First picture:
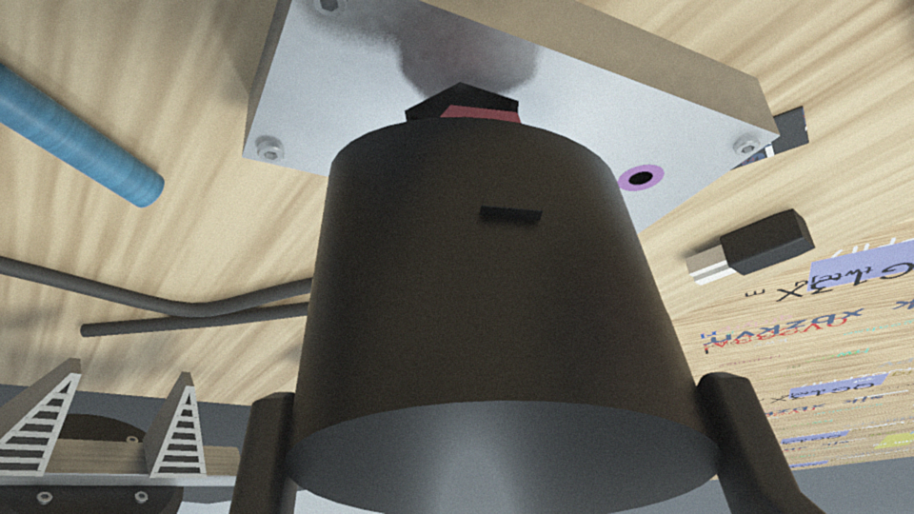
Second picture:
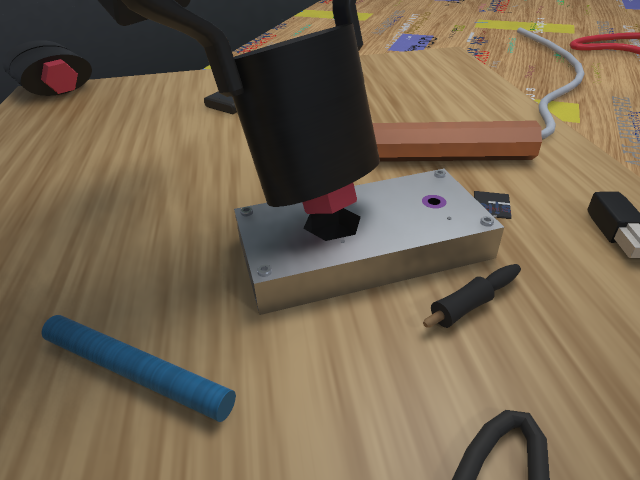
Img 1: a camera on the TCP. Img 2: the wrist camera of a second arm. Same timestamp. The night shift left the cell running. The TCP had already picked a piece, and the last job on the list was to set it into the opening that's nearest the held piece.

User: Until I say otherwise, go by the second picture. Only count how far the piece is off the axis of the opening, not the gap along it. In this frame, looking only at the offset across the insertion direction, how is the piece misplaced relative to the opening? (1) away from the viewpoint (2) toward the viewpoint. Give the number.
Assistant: 1

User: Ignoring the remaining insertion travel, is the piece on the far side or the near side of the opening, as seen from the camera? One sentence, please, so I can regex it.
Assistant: It is on the far side.

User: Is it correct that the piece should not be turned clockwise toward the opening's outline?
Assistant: No

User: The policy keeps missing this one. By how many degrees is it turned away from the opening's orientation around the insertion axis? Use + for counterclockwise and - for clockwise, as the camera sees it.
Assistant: 17°

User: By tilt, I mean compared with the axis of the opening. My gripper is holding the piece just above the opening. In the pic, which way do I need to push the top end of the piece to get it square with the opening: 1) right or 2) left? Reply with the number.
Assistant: 1

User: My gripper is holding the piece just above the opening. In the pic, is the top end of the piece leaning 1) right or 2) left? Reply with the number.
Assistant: 2

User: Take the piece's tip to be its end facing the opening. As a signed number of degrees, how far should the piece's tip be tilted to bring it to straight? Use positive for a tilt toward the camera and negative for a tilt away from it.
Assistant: -12°
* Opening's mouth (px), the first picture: (462, 127)
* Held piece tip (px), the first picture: (473, 155)
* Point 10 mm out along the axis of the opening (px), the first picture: (466, 163)
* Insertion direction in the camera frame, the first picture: [-0.07, -0.88, 0.47]
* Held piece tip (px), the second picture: (330, 202)
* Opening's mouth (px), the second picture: (332, 222)
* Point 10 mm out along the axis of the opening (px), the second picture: (331, 204)
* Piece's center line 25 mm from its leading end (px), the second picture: (317, 150)
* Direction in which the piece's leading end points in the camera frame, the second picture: [0.24, 0.87, 0.43]
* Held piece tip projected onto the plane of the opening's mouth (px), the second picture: (331, 219)
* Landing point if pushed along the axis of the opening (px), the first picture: (469, 120)
